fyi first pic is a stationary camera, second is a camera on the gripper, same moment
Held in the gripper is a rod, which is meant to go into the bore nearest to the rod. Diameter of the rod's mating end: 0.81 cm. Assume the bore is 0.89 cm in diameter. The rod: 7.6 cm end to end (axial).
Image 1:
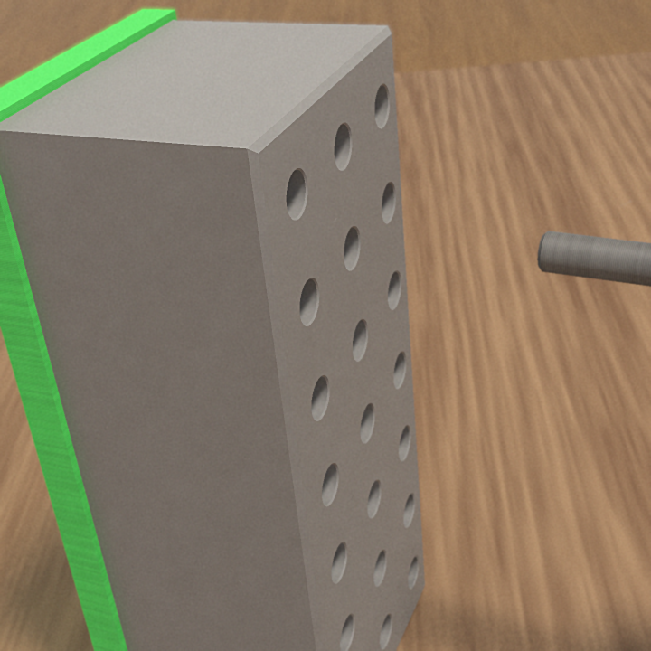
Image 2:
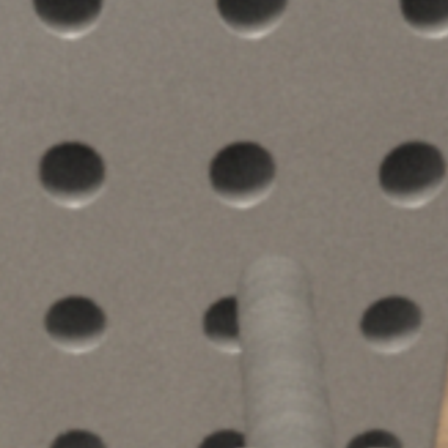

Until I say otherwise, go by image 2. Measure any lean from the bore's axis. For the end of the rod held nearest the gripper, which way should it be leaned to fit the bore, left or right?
right
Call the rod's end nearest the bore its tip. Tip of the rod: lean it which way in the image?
Left
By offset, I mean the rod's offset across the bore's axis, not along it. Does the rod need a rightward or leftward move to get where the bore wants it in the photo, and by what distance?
Leftward, 1.1 mm
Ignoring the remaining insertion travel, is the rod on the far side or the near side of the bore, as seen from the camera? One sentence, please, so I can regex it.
It is on the near side.
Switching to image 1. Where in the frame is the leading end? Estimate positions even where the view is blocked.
(541, 251)
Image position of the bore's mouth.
(352, 248)
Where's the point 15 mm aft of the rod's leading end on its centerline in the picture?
(619, 260)
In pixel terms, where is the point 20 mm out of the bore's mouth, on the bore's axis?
(442, 258)
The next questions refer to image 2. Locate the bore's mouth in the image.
(242, 174)
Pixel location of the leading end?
(273, 284)
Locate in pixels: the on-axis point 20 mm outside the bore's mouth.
(254, 237)
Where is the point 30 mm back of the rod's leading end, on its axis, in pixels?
(289, 434)
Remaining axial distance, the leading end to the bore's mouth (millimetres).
40.3 mm
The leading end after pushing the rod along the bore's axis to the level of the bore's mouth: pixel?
(245, 147)
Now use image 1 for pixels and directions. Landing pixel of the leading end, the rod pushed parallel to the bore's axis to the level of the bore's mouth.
(351, 231)
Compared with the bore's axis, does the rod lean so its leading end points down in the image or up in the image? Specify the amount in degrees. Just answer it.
up, 1°
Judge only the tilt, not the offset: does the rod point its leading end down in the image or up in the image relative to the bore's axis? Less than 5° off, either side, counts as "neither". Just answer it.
neither
